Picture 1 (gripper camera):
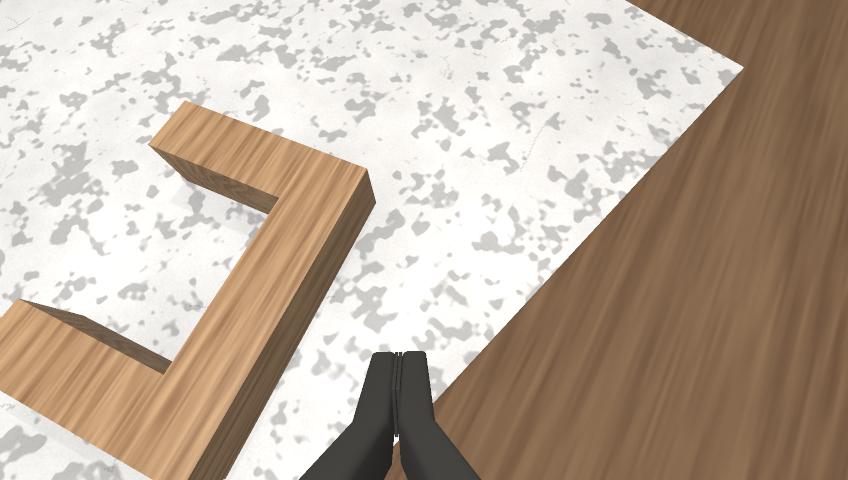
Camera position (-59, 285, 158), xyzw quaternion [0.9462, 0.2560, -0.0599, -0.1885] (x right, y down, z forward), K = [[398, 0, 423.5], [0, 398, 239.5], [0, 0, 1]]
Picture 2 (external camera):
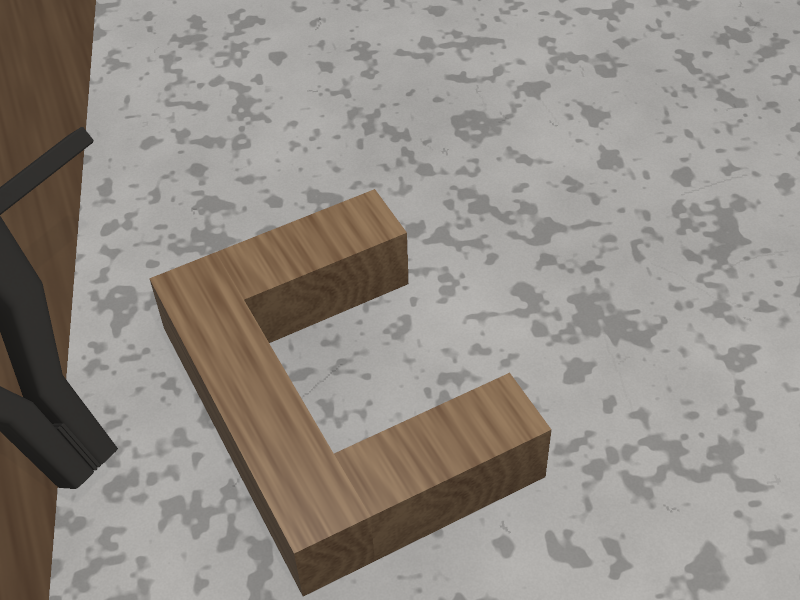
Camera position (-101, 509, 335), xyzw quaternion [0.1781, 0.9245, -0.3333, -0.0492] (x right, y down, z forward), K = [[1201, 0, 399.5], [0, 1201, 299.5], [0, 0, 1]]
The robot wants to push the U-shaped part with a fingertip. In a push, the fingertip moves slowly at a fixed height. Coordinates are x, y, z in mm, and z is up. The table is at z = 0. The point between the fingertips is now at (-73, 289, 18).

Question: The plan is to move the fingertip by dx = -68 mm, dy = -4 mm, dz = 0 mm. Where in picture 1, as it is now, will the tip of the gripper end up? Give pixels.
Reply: (236, 286)

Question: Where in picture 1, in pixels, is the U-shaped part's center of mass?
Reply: (222, 279)

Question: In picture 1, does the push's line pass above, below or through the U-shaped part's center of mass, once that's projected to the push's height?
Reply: Through it

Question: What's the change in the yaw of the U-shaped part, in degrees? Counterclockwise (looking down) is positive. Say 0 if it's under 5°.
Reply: 0
